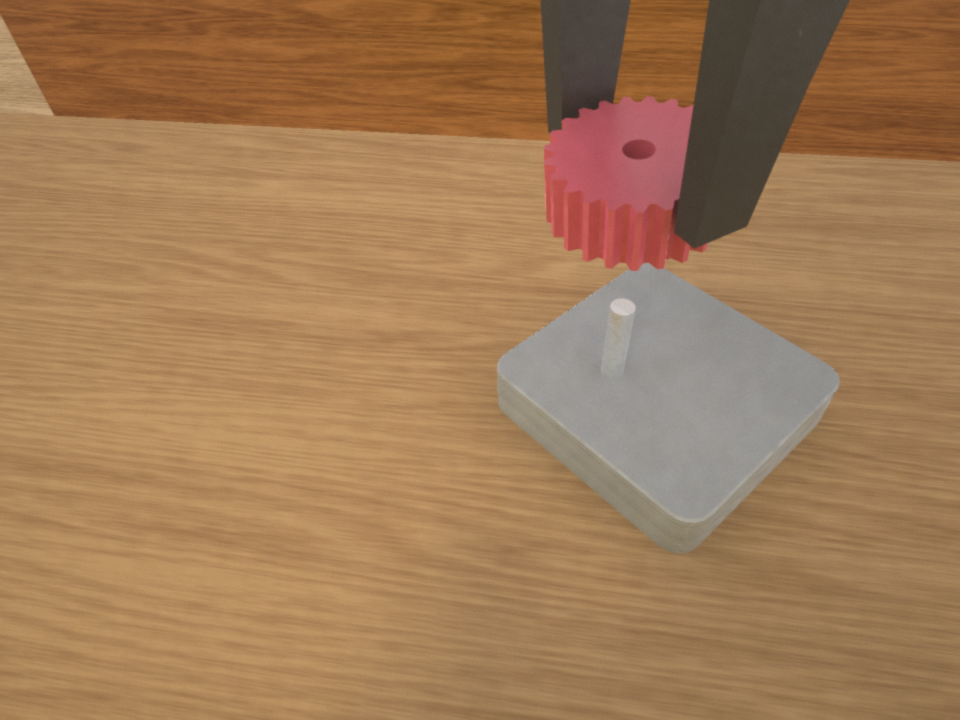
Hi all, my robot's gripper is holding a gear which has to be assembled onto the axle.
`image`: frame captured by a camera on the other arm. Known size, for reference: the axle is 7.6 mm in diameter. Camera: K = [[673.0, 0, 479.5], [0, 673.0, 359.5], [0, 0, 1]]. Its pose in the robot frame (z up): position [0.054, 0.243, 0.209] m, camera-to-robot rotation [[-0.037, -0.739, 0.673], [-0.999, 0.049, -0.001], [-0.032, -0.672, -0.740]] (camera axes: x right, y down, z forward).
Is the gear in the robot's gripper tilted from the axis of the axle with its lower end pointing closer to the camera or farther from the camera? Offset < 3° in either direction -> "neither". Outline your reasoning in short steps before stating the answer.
If it were straight, the gear would be seen about 55° from end-on
It's seen about 50° from end-on
Its rear end leans 55 - 50 = 5° closer to the camera, so its lower end points farther from the camera
=> Farther

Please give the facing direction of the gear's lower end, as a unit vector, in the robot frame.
[0.07, -0.08, -0.99]

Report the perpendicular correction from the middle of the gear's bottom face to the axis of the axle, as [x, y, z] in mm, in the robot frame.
[0.1, -1.6, 0.0]

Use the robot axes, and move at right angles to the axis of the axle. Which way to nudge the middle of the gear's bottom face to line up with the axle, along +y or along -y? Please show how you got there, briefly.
Move right ≈ 1.5 mm, along [-0.28, -0.96, 0.00]
Move farther from the camera ≈ 0.5 mm, along [0.96, -0.28, 0.00]
y: 1.5 × -0.96 + 0.5 × -0.28 = -1.6 mm
=> -y

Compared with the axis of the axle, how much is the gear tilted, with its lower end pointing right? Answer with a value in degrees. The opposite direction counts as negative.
+3

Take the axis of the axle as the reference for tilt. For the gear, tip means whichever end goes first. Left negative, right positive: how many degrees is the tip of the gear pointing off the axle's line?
3°
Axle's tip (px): [622, 306]
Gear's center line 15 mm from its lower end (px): [637, 161]
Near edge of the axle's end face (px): [621, 315]
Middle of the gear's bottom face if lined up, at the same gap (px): [639, 208]
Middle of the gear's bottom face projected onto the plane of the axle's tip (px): [617, 307]
